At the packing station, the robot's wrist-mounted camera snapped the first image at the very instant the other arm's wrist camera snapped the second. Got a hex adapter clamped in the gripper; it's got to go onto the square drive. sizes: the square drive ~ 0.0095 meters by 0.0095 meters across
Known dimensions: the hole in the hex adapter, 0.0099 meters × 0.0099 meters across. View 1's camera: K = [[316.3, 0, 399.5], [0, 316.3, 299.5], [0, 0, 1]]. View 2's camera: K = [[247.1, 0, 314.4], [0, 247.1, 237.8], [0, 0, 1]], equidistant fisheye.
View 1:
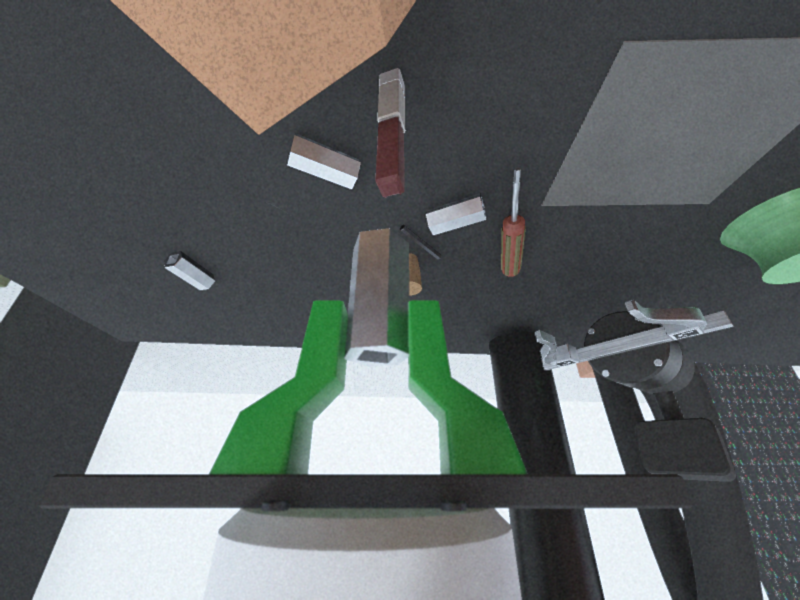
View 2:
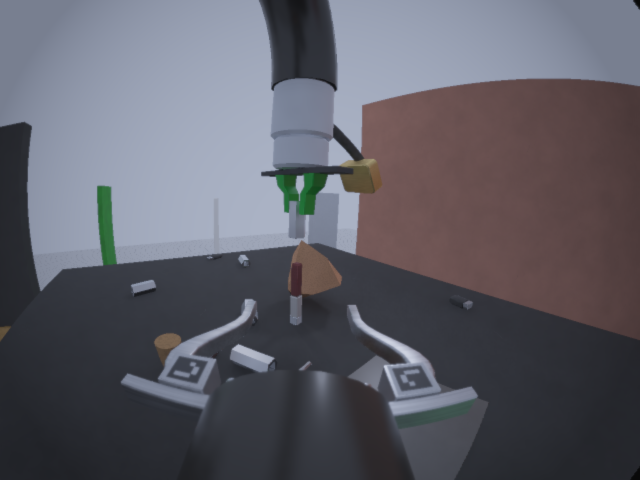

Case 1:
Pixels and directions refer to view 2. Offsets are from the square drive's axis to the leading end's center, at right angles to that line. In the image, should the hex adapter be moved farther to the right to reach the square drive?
Yes

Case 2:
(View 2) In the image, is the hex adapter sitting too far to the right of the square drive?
No

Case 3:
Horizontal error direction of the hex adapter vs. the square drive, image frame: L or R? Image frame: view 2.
L

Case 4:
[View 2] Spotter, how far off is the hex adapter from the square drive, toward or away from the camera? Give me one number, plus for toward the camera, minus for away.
-3 mm

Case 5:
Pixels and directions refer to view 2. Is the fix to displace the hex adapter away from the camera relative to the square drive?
No
